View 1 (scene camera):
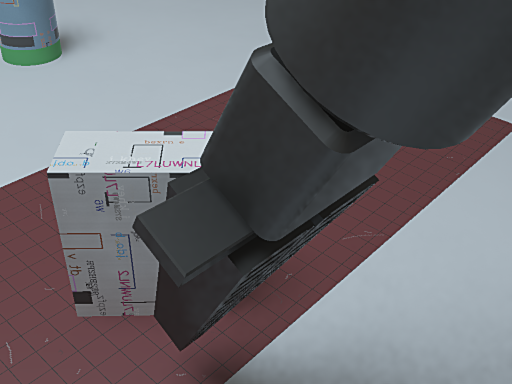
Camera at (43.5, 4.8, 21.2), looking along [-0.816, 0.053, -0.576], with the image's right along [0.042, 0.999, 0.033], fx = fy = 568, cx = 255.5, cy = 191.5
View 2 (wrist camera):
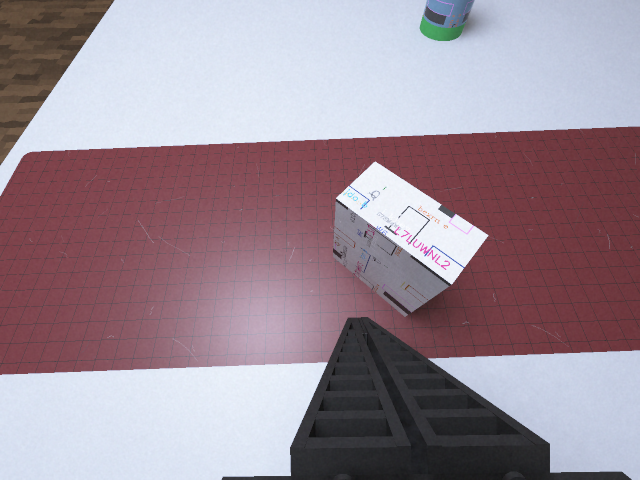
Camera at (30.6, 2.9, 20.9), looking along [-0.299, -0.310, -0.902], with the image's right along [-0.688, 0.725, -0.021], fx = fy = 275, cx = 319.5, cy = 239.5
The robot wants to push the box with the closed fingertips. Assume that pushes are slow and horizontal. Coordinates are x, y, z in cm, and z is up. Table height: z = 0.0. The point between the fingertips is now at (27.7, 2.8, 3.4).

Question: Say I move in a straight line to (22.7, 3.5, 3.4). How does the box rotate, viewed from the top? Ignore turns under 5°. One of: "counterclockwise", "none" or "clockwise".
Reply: counterclockwise

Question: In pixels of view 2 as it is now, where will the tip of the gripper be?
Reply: (415, 281)

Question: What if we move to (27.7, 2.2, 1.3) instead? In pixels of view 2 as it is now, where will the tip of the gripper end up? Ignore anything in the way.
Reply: (348, 329)

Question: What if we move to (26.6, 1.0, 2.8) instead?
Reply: (346, 299)

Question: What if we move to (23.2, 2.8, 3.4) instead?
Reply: (402, 280)

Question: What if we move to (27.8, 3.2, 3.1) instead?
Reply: (362, 337)

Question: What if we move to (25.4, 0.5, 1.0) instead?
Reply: (350, 289)

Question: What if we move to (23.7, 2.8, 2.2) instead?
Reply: (394, 289)
